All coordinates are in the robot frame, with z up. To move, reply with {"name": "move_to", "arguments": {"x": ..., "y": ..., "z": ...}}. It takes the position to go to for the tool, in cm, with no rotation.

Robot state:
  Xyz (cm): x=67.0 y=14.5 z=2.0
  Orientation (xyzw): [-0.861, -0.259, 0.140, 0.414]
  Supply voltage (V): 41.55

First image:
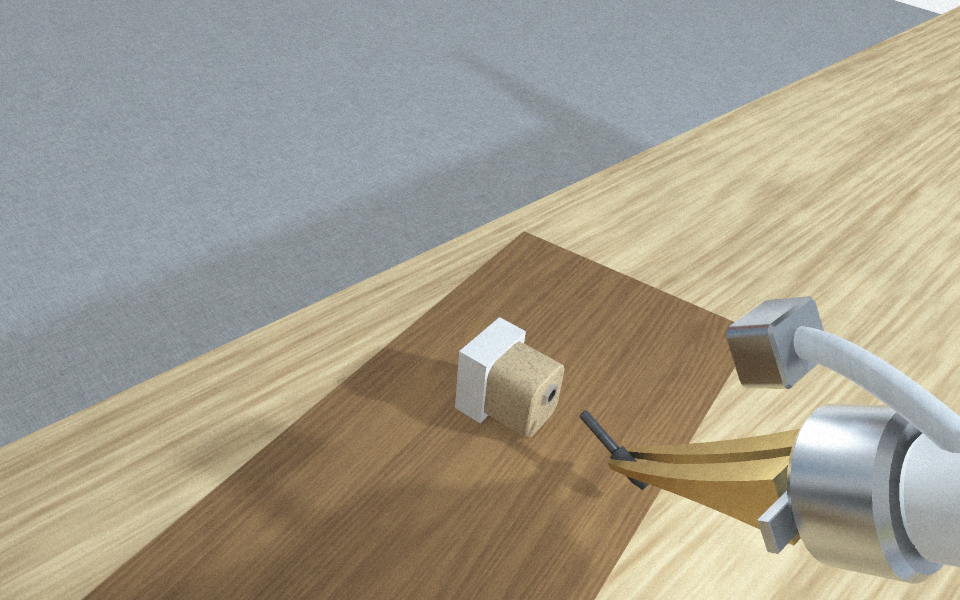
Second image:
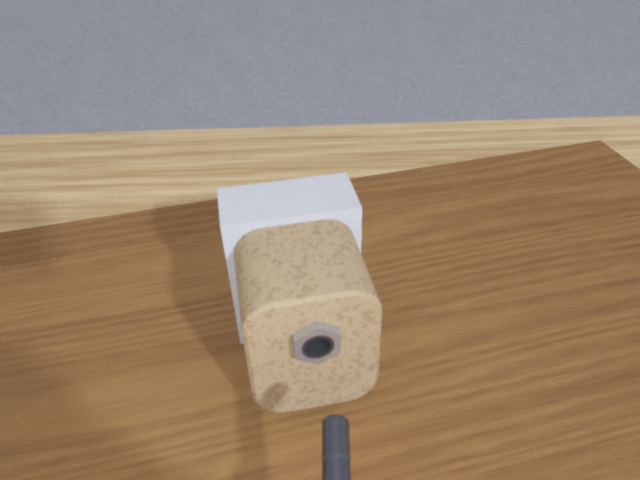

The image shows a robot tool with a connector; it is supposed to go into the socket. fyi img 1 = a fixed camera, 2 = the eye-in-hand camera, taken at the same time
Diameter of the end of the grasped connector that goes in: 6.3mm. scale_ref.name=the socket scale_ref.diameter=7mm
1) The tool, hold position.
{"name": "move_to", "arguments": {"x": 67.0, "y": 14.5, "z": 2.0}}
